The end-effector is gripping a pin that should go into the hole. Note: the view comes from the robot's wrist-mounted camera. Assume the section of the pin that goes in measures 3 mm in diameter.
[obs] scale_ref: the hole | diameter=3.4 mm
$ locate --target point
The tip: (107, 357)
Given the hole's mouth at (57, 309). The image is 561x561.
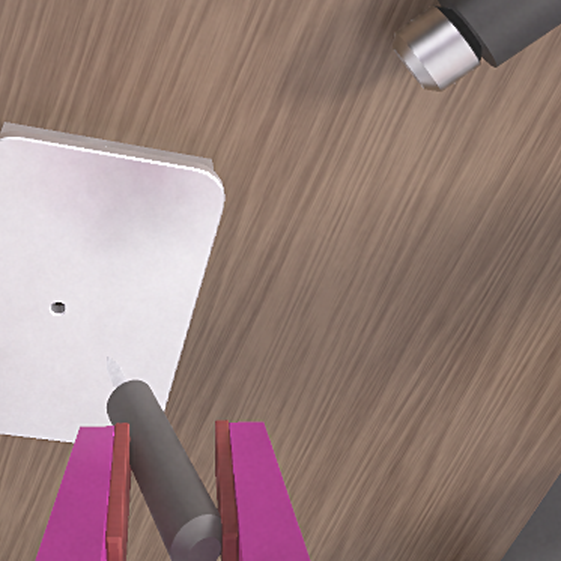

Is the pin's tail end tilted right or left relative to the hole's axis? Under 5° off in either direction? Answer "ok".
Right
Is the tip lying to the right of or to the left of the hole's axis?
Right
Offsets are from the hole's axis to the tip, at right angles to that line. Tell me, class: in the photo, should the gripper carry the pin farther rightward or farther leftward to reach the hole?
It should carry it farther leftward.
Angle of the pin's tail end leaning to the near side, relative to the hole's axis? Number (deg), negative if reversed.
12
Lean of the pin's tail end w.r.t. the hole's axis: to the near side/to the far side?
Near side
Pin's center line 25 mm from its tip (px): (145, 434)
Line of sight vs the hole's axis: 41°
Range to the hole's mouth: 18.4 cm
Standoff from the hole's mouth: 14 mm
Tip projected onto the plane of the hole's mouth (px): (110, 311)
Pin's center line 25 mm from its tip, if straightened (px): (101, 461)
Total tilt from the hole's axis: 21°
